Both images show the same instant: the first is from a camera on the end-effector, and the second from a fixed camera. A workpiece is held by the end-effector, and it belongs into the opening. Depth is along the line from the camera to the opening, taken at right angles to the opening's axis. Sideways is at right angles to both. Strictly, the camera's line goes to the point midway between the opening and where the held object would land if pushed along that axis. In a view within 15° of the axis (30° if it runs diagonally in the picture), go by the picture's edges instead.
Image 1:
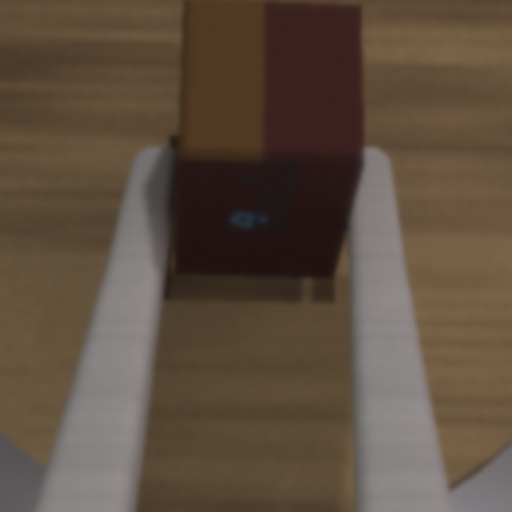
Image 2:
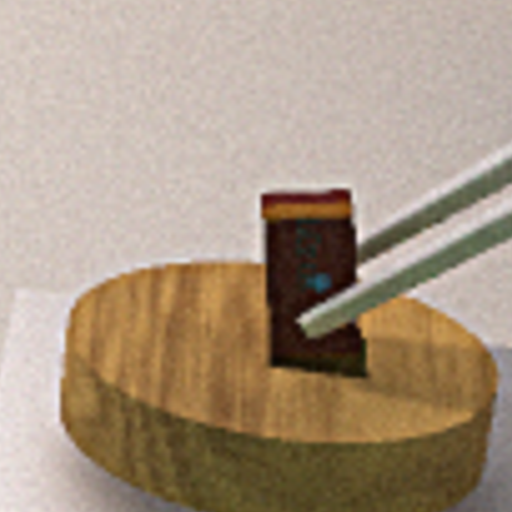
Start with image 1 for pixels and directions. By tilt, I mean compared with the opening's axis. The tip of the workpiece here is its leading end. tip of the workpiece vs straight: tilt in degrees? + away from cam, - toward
-8°
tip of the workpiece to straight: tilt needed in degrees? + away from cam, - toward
+8°
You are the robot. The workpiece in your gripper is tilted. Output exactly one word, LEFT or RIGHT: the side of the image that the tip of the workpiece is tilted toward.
LEFT
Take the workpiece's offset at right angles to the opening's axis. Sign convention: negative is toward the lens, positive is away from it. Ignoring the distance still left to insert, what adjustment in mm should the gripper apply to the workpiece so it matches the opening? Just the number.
-0.7
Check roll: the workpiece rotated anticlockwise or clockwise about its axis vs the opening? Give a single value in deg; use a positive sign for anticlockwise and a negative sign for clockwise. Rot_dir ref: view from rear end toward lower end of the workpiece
1
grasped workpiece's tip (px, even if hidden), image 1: (255, 205)
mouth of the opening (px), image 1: (250, 218)
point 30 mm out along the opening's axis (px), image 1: (236, 126)
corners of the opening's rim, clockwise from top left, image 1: (169, 135), (337, 138), (334, 303), (161, 299)
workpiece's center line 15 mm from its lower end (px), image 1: (264, 138)
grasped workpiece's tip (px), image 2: (314, 342)
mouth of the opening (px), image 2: (317, 352)
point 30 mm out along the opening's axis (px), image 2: (337, 204)
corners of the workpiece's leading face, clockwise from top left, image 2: (272, 329), (353, 327), (357, 354), (273, 356)
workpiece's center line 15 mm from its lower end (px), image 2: (310, 265)
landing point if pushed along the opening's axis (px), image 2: (312, 351)
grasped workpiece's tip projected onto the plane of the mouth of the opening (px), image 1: (255, 210)
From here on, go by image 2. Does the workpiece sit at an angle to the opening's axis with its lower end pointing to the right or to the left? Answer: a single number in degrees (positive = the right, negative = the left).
9
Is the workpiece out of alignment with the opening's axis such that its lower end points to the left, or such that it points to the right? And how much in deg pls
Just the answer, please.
9° right
